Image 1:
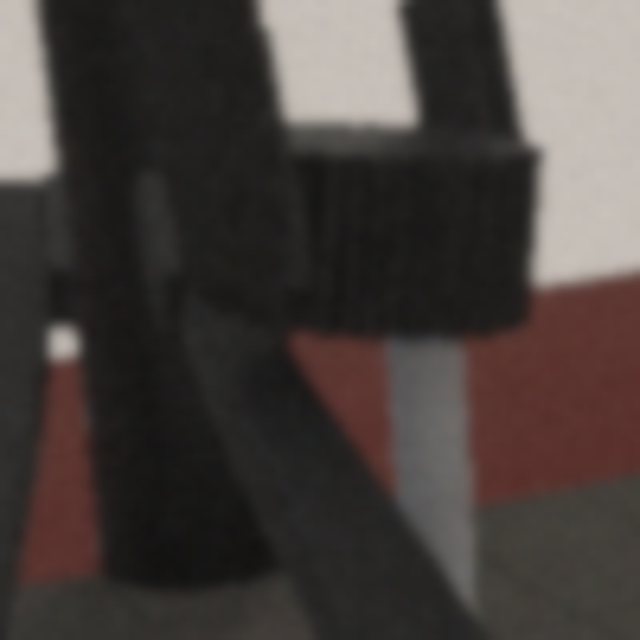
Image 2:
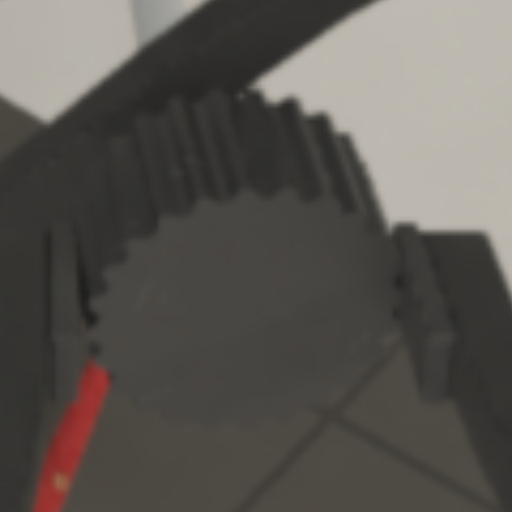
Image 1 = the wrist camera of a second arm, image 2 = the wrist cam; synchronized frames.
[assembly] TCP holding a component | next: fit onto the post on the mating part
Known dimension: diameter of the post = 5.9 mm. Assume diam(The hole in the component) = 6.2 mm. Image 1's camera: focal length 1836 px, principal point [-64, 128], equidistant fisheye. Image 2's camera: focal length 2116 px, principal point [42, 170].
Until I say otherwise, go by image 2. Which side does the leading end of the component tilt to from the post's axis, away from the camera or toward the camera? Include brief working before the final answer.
If it were straight, the component would be seen about 32° from end-on
It's seen about 40° from end-on
Its rear end leans 40 - 32 = 8° away from the camera, so its leading end points toward the camera
Final answer: toward
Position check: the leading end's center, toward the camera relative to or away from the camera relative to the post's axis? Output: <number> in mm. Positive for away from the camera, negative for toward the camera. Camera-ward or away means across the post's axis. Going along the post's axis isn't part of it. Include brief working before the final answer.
Image 2: leading end at [218, 212], post at [206, 255]
Image 1: leading end at [365, 307], post at [424, 337]
Let g be the gap along the axis, d the offset away from image 2's camera, and s the offset to the right in image 2
s ≈ 1.8 mm
In image 2 it looks -3.5 mm out along the axis: 0.55 g + 0.83 d - 0.01 s = -3.5
In image 1 it looks 2.7 mm out along the axis: 0.98 g - 0.07 d + 0.18 s = 2.7
Solving: g = 2.0 mm, d = -5.5 mm
Final answer: -5.5
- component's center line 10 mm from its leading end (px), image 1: [373, 183]
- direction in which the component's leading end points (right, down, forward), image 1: [-0.03, 0.99, 0.10]
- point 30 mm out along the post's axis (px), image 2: [247, 464]
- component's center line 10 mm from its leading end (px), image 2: [239, 286]
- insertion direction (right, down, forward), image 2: [-0.04, -0.51, 0.86]
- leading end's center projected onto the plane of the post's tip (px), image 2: [216, 199]
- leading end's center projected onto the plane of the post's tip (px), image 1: [367, 333]
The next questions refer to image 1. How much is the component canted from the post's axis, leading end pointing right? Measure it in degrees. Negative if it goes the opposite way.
-8
